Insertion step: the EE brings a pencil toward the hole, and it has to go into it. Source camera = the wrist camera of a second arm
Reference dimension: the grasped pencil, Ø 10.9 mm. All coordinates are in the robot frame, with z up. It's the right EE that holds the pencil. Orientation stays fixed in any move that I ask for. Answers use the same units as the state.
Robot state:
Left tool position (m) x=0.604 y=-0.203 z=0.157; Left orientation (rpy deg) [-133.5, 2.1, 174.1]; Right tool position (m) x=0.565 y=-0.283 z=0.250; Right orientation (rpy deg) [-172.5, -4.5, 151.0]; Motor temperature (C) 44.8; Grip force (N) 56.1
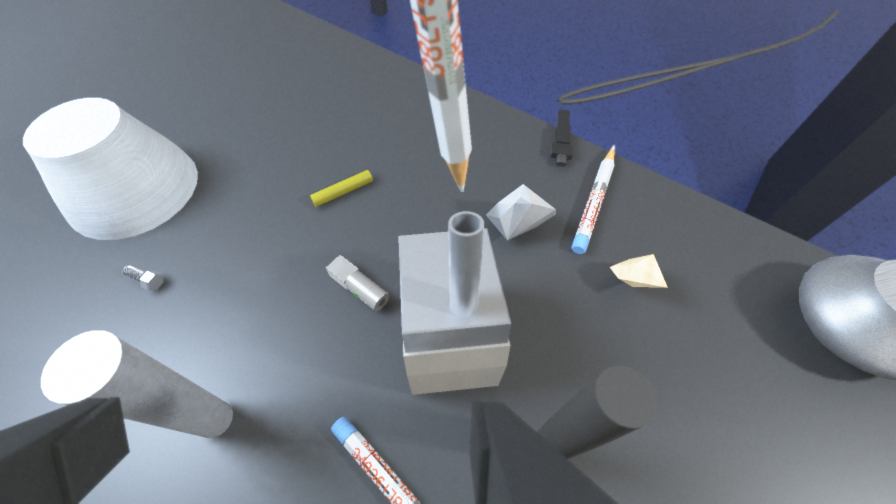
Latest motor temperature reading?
44.8 C

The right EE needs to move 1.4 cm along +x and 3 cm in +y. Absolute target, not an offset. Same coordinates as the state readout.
x=0.579 y=-0.253 z=0.250
